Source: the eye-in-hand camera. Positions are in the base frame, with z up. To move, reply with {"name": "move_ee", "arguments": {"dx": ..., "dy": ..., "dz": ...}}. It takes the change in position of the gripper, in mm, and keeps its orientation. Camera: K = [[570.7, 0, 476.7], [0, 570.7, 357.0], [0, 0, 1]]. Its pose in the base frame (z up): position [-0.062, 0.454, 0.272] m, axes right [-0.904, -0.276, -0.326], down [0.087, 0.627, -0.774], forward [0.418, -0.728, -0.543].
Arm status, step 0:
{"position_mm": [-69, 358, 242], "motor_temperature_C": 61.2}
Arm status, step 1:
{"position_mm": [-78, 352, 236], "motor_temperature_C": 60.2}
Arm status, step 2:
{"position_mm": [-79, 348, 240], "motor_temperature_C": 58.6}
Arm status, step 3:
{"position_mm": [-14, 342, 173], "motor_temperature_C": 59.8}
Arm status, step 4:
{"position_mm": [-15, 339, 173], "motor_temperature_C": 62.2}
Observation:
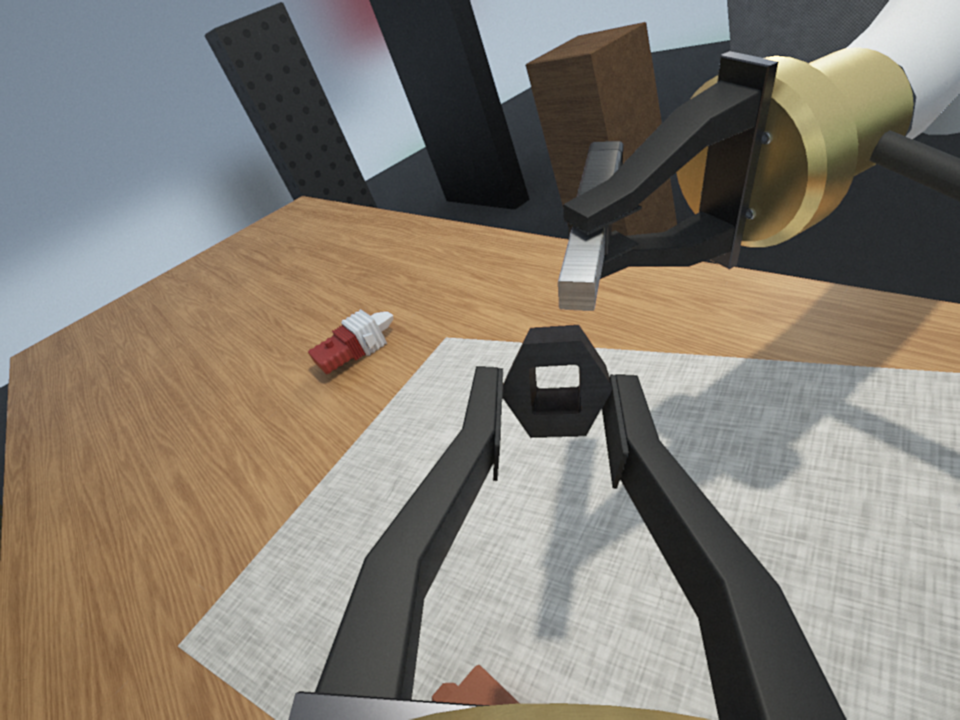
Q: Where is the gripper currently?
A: [-15, 339, 173]
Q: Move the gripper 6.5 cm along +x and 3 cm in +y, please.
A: {"name": "move_ee", "arguments": {"dx": 65, "dy": 30, "dz": 0}}
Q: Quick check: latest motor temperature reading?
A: 62.2 C
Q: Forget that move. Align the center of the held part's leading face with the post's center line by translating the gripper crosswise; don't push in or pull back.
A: {"name": "move_ee", "arguments": {"dx": -2, "dy": 0, "dz": 1}}
